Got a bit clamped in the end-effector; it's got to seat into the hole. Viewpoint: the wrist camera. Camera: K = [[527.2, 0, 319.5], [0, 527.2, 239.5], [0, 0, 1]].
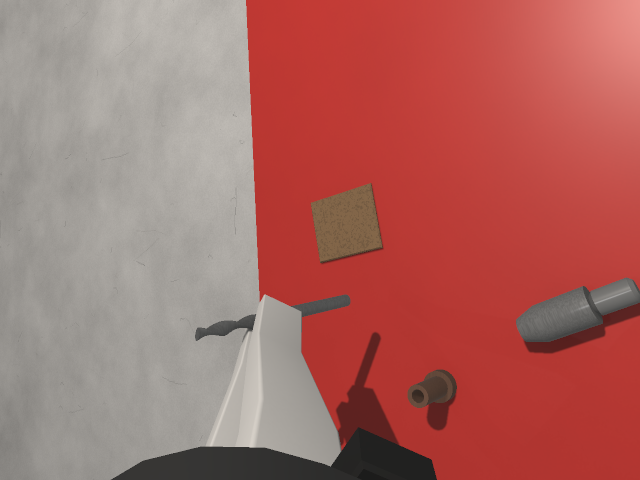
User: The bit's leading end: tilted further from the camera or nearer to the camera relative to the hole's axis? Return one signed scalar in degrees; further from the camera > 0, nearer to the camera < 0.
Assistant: -9
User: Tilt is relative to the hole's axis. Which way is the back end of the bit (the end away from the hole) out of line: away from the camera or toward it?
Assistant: Away from the camera
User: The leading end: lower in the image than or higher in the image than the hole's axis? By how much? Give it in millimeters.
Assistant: 41 mm higher
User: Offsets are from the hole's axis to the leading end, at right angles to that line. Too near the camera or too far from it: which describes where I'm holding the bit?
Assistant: Too far from it.
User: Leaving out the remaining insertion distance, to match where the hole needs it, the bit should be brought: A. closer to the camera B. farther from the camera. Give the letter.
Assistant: A
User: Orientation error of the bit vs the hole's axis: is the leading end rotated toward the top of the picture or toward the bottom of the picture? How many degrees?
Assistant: 3 degrees up
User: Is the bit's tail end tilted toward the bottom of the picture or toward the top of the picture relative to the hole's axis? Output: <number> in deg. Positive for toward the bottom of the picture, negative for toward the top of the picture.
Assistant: 3
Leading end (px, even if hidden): (346, 300)
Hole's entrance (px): (417, 396)
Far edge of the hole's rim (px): (412, 397)
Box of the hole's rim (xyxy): [411, 389, 423, 403]
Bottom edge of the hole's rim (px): (419, 403)
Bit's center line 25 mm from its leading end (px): (300, 310)
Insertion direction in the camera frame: [0.59, 0.03, 0.81]
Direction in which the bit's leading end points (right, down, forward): [0.69, -0.07, 0.72]
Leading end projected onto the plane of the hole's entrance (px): (357, 299)
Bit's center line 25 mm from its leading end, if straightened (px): (307, 304)
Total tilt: 9 degrees
